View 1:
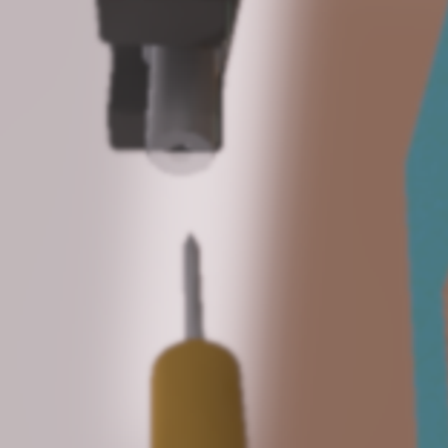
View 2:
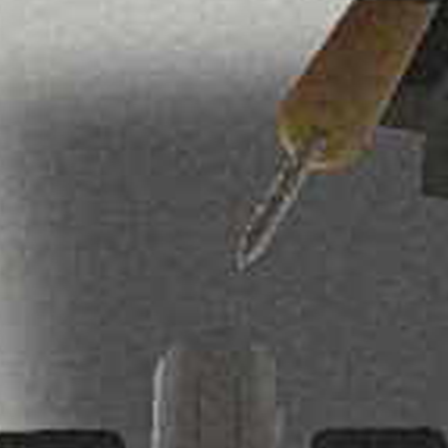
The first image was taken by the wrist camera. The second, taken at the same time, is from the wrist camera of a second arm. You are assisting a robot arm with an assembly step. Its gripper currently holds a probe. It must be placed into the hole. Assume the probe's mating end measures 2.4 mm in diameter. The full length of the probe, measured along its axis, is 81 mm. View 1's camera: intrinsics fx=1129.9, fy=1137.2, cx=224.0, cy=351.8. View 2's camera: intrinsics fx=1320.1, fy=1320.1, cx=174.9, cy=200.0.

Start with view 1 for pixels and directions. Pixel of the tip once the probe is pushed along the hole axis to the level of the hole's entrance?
(193, 143)

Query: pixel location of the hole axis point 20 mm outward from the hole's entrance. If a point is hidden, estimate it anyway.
(175, 266)

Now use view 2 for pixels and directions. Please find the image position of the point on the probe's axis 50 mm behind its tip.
(362, 60)

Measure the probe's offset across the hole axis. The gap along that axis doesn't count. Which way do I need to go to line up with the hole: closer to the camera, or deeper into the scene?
Deeper into the scene.

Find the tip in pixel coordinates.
(240, 264)

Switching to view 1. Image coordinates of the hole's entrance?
(180, 154)

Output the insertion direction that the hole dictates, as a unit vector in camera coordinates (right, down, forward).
[0.01, -0.84, 0.55]

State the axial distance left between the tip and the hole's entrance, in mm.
16 mm

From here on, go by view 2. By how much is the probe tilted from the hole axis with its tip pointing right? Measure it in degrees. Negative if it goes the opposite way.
-19

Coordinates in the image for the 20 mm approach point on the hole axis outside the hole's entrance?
(214, 261)

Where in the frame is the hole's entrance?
(216, 379)

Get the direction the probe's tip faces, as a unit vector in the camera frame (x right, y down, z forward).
[-0.34, 0.46, -0.82]

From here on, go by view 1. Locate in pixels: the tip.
(190, 232)

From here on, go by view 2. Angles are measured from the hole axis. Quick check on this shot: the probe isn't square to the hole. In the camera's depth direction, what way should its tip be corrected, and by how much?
Toward the camera, 2°

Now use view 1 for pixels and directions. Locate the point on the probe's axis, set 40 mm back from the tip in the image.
(198, 435)

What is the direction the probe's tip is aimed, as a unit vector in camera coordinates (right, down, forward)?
[-0.04, -0.61, 0.79]

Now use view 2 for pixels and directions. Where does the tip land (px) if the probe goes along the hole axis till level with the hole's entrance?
(245, 360)

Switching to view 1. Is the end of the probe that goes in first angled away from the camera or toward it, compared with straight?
away

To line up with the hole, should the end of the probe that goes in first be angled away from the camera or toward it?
toward

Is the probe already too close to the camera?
Yes
